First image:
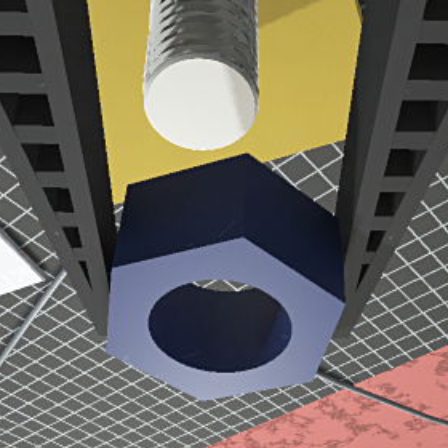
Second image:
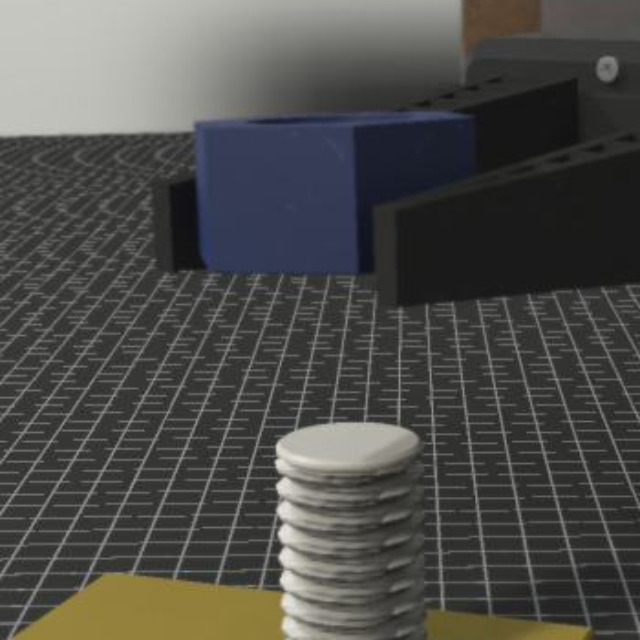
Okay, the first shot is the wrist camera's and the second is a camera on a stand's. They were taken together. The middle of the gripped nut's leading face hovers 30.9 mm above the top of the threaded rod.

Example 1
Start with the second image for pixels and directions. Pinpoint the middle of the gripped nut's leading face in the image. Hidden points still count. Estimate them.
(334, 257)

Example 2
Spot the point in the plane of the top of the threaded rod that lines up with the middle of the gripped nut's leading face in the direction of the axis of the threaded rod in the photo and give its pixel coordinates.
(340, 457)

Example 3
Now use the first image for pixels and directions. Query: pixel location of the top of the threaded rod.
(200, 106)

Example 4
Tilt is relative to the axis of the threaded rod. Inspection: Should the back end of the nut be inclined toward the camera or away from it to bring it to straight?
The back end should be inclined 2° away from the camera.

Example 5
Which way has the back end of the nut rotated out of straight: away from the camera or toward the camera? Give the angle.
Toward the camera, 2°

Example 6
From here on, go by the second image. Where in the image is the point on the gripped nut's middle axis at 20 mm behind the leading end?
(330, 121)

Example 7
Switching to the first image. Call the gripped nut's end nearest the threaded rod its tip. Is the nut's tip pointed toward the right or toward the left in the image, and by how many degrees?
Toward the right, 3°

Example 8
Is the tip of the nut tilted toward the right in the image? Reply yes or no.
yes

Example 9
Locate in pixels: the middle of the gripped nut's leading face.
(225, 246)

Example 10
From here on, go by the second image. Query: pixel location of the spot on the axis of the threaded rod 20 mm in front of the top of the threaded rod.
(345, 316)

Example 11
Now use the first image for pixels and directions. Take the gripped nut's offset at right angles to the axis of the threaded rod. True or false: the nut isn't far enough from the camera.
False

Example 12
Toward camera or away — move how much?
7.5 mm toward the camera.

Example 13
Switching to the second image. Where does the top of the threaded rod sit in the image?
(349, 440)

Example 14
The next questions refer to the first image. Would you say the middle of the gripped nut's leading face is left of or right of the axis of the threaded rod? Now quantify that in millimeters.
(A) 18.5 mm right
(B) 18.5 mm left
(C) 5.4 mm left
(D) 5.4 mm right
D

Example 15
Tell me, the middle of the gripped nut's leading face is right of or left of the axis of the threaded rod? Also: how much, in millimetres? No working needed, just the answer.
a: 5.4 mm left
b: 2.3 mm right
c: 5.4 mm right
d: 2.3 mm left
c

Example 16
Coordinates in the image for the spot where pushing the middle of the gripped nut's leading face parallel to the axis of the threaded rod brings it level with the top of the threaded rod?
(226, 137)

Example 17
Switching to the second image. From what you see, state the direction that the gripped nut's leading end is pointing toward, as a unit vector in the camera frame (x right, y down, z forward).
[0.03, 0.99, 0.16]

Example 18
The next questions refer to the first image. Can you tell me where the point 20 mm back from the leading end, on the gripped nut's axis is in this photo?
(220, 327)

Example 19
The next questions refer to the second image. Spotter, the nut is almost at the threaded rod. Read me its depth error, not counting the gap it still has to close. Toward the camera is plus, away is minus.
+9.1 mm

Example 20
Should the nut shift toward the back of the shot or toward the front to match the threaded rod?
Toward the back
